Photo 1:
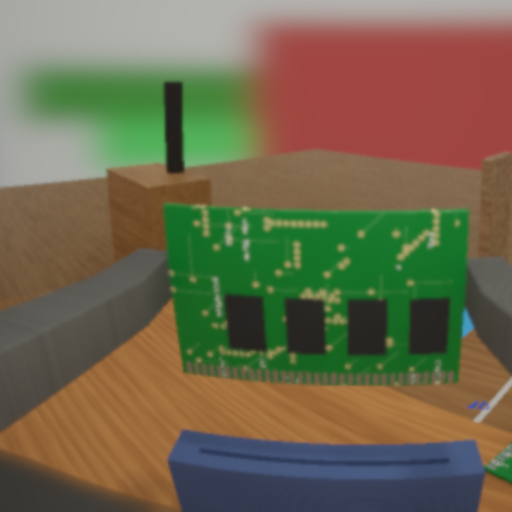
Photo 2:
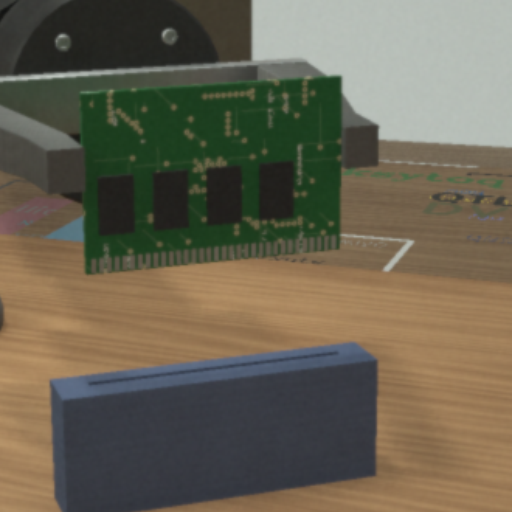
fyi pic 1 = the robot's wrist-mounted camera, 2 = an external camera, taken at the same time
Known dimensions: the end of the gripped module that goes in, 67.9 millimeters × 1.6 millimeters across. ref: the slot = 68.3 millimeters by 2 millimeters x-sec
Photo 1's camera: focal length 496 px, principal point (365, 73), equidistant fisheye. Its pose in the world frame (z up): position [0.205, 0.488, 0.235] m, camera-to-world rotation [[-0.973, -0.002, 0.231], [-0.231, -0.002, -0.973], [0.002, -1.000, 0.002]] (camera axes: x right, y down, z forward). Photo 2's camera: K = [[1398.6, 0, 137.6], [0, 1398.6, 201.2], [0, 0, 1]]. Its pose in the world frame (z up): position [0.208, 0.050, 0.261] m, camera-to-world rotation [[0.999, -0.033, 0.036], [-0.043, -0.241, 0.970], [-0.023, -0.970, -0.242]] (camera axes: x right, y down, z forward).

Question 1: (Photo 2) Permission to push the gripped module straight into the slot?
Yes. It's lined up and straight, so slide it straight in.
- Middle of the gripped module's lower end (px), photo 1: (317, 383)
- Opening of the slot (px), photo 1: (321, 462)
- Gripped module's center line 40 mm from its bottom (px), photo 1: (312, 234)
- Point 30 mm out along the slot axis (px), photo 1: (317, 379)
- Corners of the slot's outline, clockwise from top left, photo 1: (203, 448), (445, 458), (446, 463), (201, 452)
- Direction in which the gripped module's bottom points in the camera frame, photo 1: [0.00, 1.00, 0.00]
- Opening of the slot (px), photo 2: (216, 367)
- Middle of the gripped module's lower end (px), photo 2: (215, 261)
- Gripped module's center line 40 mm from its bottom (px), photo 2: (213, 105)
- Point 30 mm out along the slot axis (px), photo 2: (215, 256)
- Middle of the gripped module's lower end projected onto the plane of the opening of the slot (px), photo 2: (216, 367)
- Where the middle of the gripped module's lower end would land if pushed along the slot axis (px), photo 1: (321, 463)
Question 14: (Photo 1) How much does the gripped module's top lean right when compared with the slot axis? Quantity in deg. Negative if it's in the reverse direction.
0
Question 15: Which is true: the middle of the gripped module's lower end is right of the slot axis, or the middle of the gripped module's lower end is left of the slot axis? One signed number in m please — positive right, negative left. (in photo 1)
0.0000
